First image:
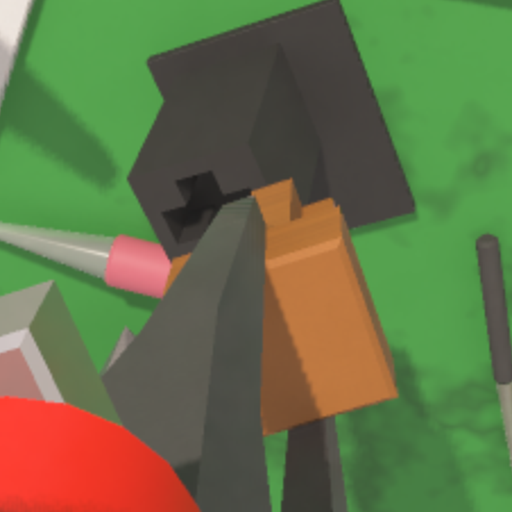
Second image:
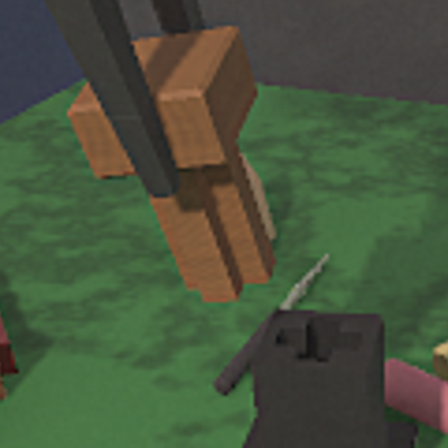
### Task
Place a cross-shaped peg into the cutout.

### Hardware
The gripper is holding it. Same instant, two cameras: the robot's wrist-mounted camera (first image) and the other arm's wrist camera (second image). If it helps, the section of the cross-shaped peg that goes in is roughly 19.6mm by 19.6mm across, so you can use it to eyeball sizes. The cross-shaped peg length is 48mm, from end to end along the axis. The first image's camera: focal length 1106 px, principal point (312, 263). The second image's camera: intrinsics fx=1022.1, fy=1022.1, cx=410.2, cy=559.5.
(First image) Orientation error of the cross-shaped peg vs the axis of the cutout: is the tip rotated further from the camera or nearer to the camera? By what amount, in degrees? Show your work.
If it were straight, the cross-shaped peg would be seen about 34° from end-on
It's seen about 21° from end-on
Its rear end leans 34 - 21 = 13° nearer to the camera, so its tip points further from the camera
Answer: further, 13 deg
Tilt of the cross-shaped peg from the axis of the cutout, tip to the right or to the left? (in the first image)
left
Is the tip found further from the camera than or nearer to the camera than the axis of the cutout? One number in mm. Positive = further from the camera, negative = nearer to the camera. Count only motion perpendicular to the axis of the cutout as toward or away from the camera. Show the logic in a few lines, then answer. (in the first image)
The first image: tip at (289, 232), cutout at (213, 216)
The second image: tip at (232, 275), cutout at (319, 338)
Let g be the gap along the axis, d the offset away from the first image's camera, and s the offset to the right in the first image
s ≈ 15.1 mm
In the first image it looks -1.9 mm out along the axis: 0.56 g + 0.83 d - 0.05 s = -1.9
In the second image it looks 15.0 mm out along the axis: 0.87 g + 0.32 d + 0.37 s = 15.0
Solving: g = 15.1 mm, d = -11.5 mm
Answer: -11.5
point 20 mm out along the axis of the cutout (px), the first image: (194, 273)
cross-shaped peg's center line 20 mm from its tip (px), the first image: (286, 274)
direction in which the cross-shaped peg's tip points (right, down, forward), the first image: [0.00, -0.39, 0.92]
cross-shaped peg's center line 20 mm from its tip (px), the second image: (202, 195)
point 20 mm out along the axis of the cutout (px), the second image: (313, 258)
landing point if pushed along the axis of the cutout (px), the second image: (239, 335)
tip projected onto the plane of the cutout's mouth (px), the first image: (298, 190)
